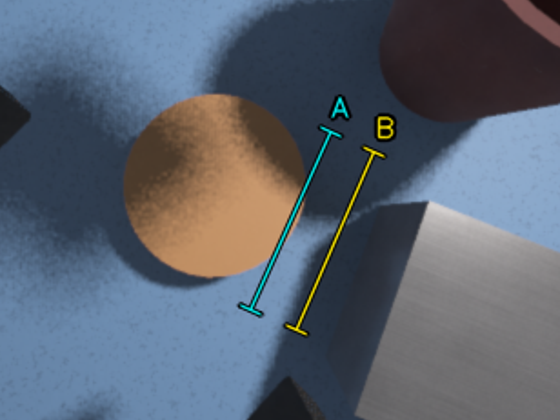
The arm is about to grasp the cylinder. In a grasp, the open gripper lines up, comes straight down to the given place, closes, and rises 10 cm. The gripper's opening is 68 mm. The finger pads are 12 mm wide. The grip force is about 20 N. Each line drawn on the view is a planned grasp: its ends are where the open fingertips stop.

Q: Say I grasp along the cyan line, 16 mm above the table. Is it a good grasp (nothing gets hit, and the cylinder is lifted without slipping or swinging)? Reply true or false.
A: false
